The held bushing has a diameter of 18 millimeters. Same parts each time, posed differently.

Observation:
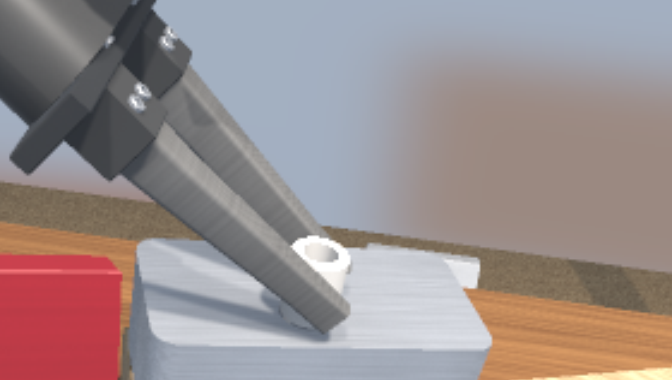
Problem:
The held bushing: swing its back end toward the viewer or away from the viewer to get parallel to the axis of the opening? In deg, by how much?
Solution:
away, 2°

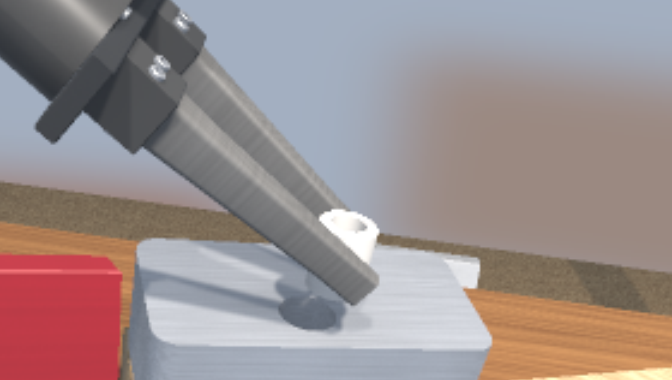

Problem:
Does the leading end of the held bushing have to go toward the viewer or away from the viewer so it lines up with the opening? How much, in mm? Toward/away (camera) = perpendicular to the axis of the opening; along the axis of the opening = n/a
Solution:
toward, 3 mm

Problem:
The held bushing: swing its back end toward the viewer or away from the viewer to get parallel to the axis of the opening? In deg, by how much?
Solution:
toward, 3°

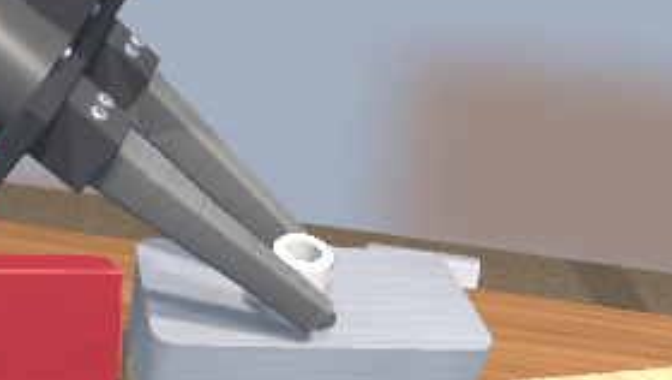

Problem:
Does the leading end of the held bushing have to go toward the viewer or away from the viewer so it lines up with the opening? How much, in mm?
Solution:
away, 2 mm

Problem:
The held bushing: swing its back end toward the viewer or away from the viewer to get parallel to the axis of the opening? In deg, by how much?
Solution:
away, 4°

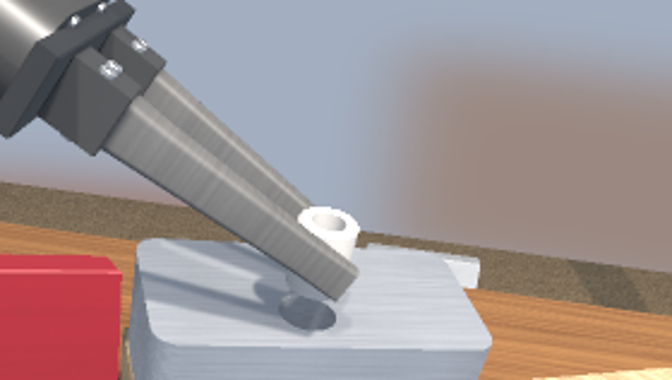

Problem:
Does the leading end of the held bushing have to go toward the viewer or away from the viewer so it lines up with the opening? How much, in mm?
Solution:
0 mm

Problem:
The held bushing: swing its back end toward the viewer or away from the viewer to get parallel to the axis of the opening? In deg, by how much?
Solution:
0°

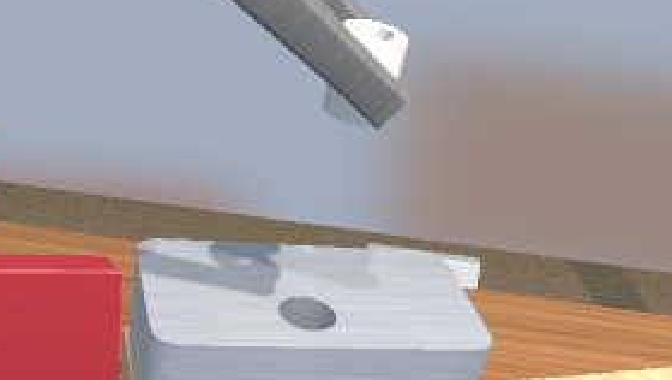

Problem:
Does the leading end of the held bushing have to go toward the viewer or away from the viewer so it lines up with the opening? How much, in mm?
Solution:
0 mm

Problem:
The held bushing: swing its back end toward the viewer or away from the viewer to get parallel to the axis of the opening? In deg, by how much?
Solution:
0°

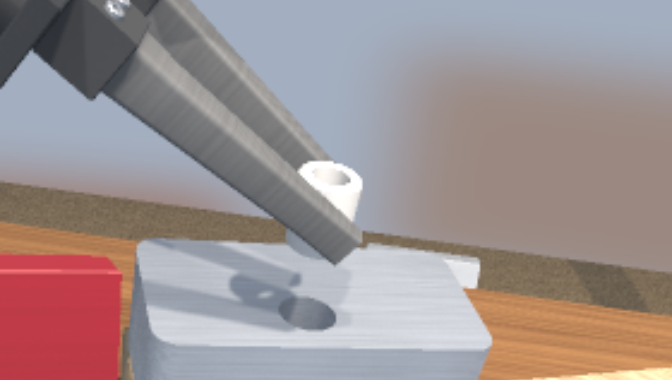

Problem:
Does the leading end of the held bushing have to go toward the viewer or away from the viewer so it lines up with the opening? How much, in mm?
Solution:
away, 6 mm

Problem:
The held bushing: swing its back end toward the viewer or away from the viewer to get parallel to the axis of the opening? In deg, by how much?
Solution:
0°

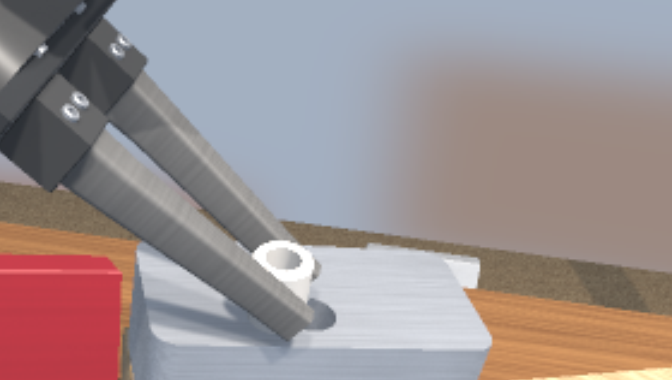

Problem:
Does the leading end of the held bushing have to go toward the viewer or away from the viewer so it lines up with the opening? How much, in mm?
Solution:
away, 7 mm

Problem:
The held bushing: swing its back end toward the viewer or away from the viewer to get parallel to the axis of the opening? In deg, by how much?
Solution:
away, 7°

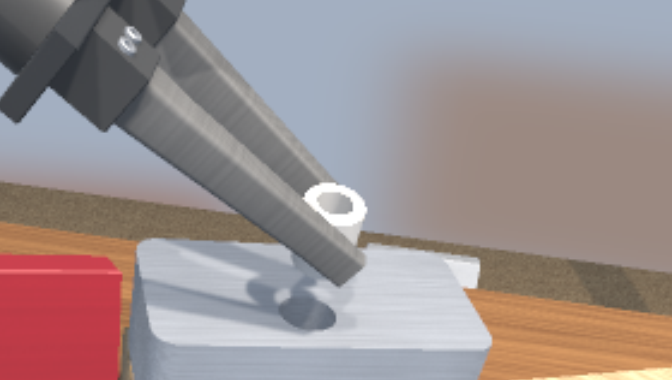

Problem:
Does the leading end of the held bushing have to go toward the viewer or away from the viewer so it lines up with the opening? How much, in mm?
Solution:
0 mm

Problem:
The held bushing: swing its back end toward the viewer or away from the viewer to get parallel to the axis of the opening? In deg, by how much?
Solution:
away, 10°
